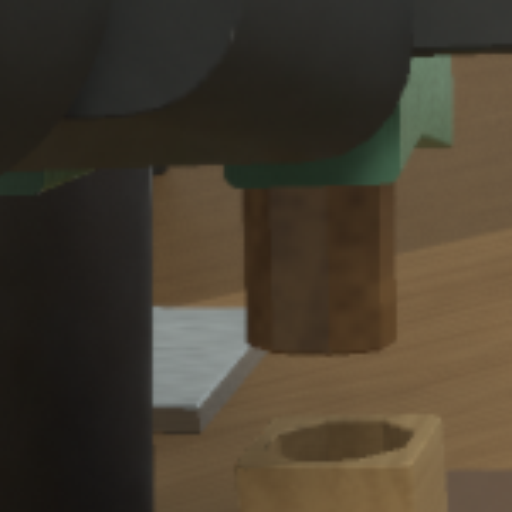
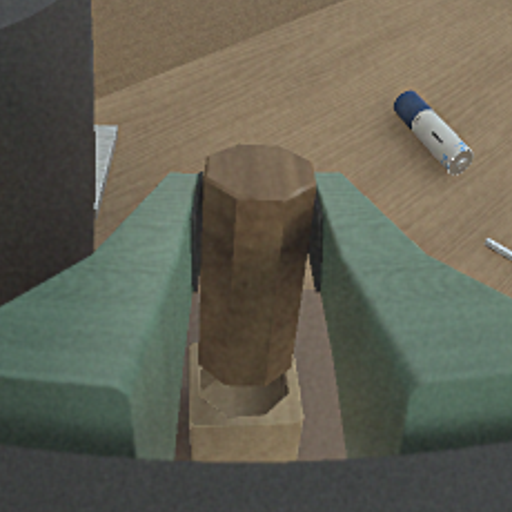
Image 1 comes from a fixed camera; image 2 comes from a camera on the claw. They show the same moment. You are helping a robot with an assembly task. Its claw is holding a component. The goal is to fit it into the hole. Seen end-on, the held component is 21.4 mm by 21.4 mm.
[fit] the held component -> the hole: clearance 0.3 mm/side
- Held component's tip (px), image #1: (321, 345)
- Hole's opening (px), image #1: (339, 439)
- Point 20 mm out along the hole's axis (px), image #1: (328, 316)
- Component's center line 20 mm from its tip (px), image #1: (319, 214)
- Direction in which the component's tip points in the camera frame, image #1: [-0.01, 0.96, 0.29]
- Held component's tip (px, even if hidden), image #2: (244, 355)
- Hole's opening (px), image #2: (243, 380)
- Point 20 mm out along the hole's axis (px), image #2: (245, 331)
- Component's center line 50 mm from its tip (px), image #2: (259, 173)
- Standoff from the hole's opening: 17 mm
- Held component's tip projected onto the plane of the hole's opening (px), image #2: (243, 394)
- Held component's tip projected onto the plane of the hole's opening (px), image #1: (330, 447)
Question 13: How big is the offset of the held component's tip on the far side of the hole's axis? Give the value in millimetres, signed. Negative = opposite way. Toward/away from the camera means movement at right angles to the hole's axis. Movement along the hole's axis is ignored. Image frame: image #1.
-4
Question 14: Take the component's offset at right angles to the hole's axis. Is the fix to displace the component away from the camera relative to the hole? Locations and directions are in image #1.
Yes
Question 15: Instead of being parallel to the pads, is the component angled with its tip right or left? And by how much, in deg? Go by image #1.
Left, 3°
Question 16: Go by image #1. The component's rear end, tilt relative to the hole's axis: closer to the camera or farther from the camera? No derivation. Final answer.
Farther
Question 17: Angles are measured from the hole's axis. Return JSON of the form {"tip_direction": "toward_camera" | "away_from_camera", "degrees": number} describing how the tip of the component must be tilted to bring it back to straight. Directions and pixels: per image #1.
{"tip_direction": "away_from_camera", "degrees": 5}
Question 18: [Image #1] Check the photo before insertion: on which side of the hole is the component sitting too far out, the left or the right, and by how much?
The left, 1 mm
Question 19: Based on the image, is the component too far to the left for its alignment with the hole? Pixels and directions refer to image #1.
Yes
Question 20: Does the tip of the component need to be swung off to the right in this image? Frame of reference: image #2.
Yes.
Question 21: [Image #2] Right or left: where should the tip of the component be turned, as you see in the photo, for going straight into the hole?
right
